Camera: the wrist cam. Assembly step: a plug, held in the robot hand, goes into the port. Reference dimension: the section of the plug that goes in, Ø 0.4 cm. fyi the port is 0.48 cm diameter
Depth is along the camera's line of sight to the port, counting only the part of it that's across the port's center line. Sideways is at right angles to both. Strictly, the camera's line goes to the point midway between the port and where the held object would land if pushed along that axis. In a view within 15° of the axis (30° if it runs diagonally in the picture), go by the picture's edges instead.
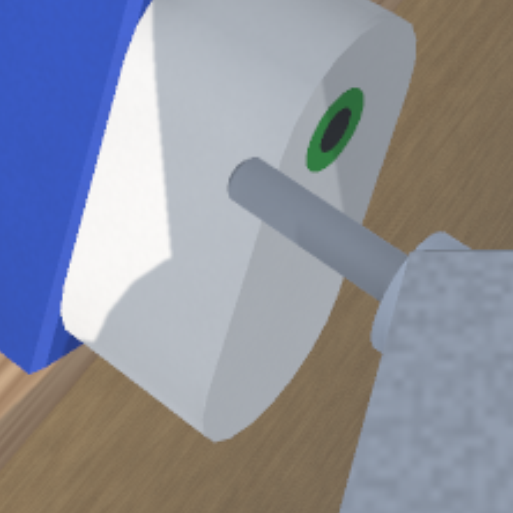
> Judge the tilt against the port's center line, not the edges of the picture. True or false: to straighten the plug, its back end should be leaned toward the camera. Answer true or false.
false
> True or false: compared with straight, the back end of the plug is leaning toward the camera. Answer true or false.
true
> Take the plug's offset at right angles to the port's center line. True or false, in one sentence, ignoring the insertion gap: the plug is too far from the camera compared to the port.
False, it is not too far from the camera.
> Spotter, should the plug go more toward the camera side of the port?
No
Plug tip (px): [239, 175]
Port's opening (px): [335, 129]
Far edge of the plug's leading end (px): [246, 178]
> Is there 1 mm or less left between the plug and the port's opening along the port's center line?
Yes
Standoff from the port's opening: 0.2 mm
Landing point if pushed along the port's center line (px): [237, 173]
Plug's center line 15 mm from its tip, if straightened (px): [385, 268]
